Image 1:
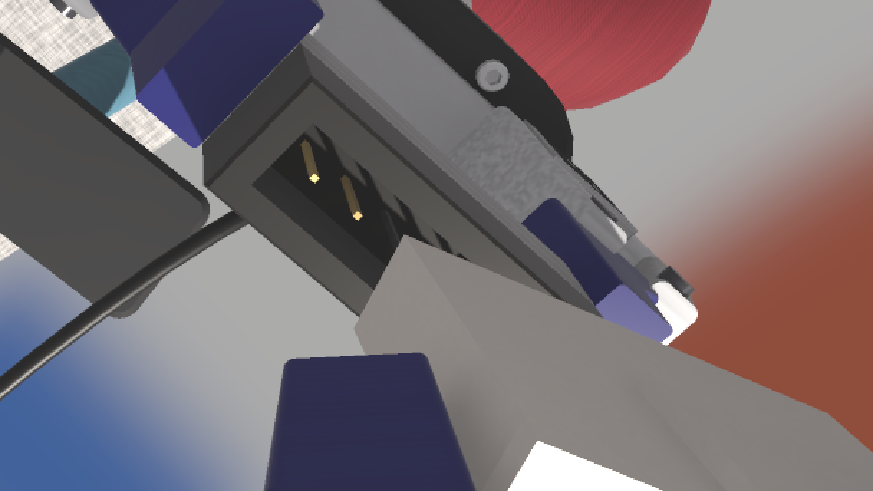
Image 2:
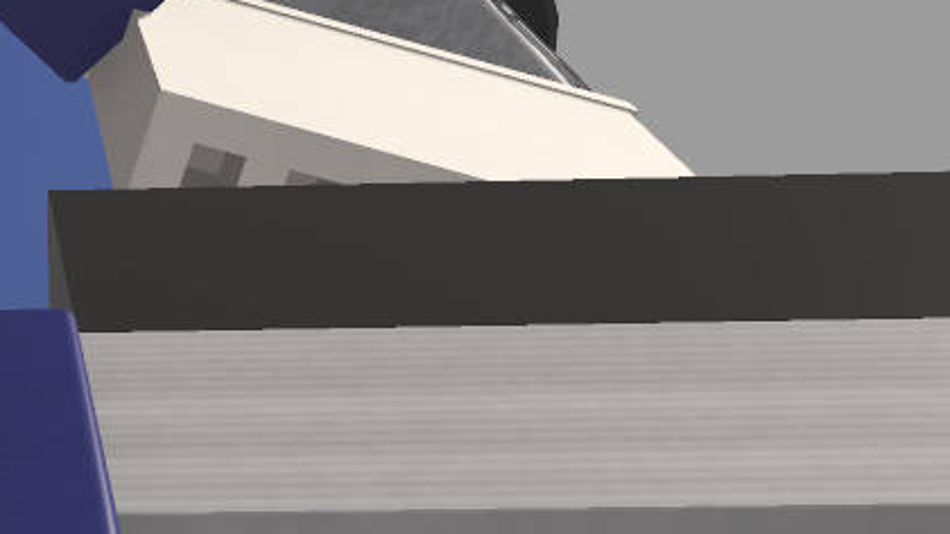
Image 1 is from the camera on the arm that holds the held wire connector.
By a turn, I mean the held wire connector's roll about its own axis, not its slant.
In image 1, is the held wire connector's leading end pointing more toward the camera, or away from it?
away

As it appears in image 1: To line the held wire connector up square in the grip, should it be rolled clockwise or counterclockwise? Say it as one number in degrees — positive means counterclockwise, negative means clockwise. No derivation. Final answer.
29

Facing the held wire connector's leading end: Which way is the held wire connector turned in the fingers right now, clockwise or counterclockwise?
counterclockwise
